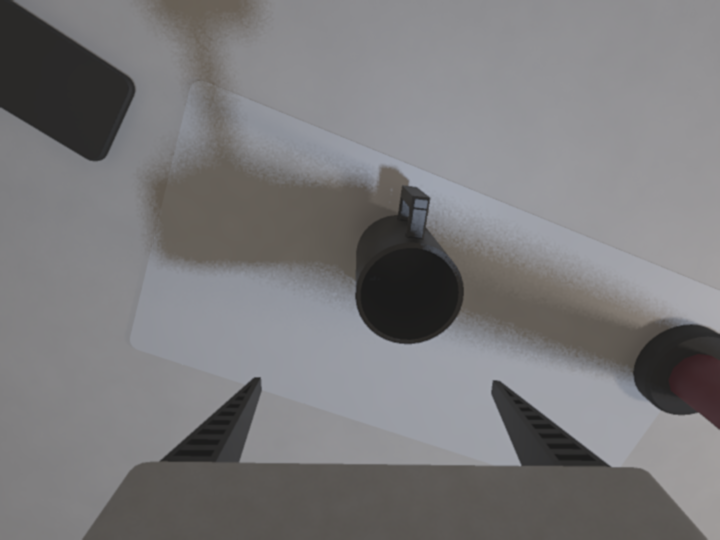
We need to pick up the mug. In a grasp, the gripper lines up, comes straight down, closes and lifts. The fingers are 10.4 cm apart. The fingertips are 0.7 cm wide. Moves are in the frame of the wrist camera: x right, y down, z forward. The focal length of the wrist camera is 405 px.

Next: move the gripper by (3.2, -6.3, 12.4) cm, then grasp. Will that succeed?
Yes

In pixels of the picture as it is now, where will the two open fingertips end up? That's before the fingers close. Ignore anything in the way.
(343, 254) and (480, 257)

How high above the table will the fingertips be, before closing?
5.5 cm
